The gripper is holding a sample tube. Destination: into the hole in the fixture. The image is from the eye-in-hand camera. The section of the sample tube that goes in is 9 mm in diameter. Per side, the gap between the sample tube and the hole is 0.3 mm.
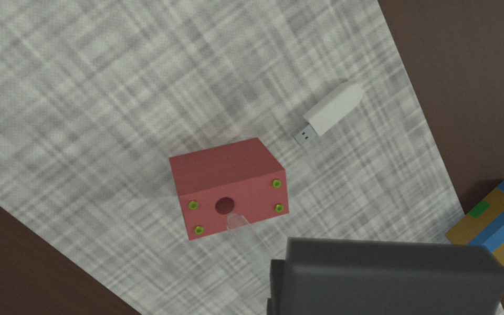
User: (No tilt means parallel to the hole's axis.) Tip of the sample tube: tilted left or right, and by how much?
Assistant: Left by 6.5°
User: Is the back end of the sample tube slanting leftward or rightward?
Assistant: It slants rightward.
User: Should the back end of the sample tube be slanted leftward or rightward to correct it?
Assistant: It should be slanted leftward.
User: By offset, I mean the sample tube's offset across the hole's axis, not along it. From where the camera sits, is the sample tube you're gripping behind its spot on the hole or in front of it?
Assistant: In front
